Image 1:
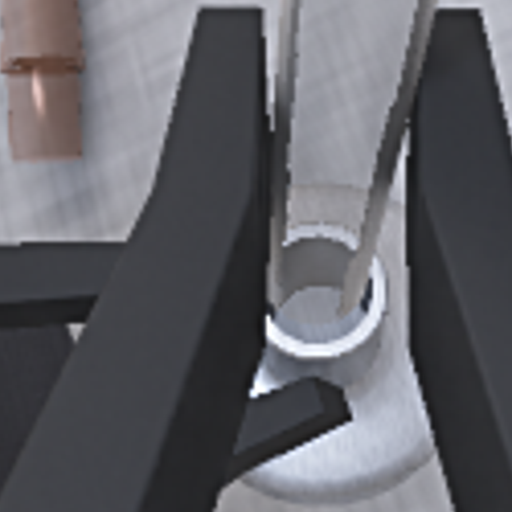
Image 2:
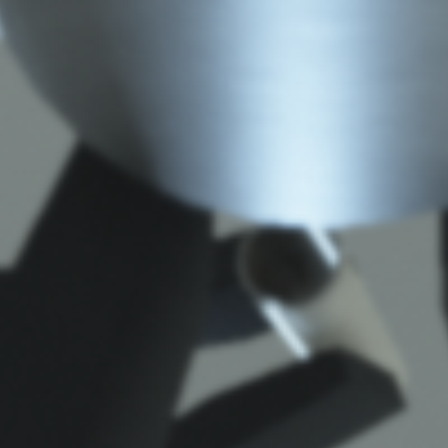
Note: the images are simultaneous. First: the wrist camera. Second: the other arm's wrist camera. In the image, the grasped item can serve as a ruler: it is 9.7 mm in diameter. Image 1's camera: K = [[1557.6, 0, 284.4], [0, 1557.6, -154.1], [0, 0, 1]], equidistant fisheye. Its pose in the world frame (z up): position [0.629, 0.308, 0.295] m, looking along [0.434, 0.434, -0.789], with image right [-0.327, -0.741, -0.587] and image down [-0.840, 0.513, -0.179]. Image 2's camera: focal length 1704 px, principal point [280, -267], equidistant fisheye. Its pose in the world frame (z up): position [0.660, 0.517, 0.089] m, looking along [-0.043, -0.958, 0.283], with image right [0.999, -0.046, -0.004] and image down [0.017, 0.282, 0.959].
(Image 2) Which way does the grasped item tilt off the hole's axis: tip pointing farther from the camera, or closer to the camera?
closer

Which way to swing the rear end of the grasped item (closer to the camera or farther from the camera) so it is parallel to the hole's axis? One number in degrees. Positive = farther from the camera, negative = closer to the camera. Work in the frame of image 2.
-6.3

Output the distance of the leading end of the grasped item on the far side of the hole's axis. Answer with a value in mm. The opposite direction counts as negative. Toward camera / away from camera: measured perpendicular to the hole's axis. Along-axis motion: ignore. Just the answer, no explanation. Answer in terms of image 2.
-0.9

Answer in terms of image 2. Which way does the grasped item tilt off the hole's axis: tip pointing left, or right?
left

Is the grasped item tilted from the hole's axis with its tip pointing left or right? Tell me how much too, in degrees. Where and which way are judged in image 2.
7.5° left

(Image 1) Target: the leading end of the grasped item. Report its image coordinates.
[314, 274]

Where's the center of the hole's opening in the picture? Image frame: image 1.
[317, 290]

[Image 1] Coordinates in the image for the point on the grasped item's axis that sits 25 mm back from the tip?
[332, 164]

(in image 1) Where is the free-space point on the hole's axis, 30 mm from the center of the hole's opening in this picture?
[312, 230]

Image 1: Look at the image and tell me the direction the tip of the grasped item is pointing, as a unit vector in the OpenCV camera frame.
[-0.04, 0.58, 0.81]

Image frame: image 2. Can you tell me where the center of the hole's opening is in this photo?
[327, 131]

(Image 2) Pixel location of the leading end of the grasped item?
[290, 259]

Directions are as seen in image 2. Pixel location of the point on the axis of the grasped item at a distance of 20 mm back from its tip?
[318, 302]

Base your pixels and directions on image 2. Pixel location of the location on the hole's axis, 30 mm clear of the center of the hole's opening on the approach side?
[327, 259]

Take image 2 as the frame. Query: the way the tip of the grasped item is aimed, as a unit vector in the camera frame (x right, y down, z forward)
[-0.15, -0.50, -0.85]

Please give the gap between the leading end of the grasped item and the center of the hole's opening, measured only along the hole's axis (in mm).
27.3

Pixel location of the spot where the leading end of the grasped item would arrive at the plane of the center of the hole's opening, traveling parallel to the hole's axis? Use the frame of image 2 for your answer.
[283, 142]

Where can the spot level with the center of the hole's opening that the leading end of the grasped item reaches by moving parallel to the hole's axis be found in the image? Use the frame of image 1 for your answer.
[318, 322]

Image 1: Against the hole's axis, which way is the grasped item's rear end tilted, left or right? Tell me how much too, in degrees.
4.0° right
